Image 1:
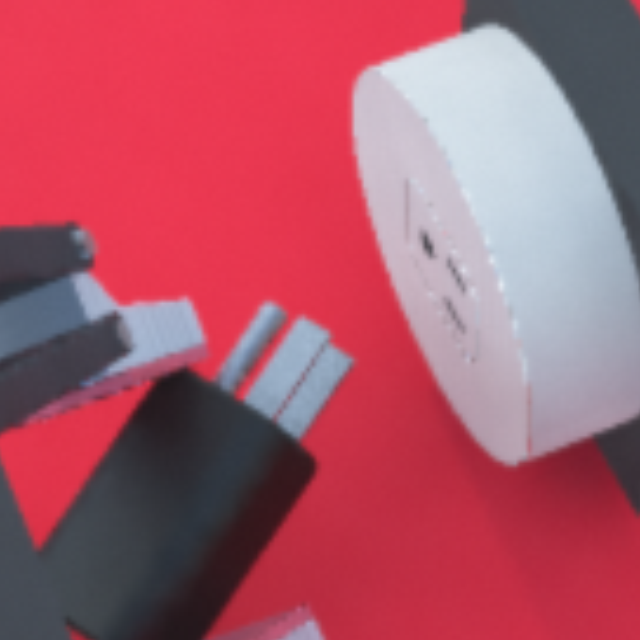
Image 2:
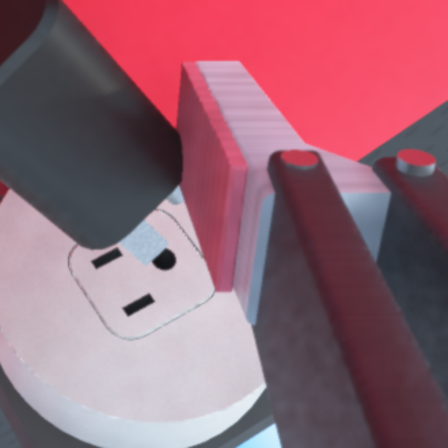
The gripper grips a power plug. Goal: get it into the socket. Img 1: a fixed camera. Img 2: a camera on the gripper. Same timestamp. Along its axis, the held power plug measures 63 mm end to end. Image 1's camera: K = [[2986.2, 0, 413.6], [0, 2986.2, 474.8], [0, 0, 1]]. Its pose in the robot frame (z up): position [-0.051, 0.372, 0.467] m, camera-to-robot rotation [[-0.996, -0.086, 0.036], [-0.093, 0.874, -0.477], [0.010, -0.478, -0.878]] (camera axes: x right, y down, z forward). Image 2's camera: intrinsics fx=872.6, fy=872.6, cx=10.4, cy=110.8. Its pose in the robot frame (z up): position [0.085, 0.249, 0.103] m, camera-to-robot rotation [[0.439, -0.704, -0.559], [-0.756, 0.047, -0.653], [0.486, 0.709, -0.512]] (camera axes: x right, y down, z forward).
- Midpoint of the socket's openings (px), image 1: (442, 271)
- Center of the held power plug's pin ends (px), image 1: (305, 324)
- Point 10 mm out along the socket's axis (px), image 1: (387, 292)
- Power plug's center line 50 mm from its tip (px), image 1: (136, 574)
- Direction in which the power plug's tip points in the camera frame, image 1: [0.55, -0.83, 0.10]
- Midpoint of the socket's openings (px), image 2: (141, 270)
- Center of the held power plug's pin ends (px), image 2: (157, 215)
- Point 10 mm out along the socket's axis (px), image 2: (147, 250)
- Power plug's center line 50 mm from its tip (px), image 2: (15, 78)
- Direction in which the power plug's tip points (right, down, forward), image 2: [0.57, 0.52, 0.64]
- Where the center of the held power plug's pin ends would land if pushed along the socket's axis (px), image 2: (142, 271)
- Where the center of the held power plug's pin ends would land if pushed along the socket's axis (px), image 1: (442, 271)
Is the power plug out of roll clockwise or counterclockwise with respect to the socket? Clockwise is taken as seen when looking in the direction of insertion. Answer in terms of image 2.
Counterclockwise
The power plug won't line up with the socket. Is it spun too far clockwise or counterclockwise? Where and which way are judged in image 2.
It's spun 2.5° too far counterclockwise.
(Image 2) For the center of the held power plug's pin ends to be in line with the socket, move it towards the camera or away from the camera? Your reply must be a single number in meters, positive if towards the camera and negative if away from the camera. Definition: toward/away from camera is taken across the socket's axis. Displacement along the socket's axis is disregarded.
0.000
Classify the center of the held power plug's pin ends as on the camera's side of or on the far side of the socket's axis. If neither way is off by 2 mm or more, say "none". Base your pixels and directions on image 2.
none
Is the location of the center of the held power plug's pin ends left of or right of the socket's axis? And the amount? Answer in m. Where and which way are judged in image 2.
0.000 m
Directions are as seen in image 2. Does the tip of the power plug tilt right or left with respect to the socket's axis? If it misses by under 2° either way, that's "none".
Right
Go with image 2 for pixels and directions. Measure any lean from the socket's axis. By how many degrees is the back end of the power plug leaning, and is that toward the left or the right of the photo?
33.4°, toward the left.
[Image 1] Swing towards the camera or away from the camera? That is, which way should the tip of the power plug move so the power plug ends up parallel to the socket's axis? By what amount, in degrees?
Away, 2.9°
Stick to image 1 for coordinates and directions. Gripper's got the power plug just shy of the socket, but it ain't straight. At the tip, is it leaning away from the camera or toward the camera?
Toward
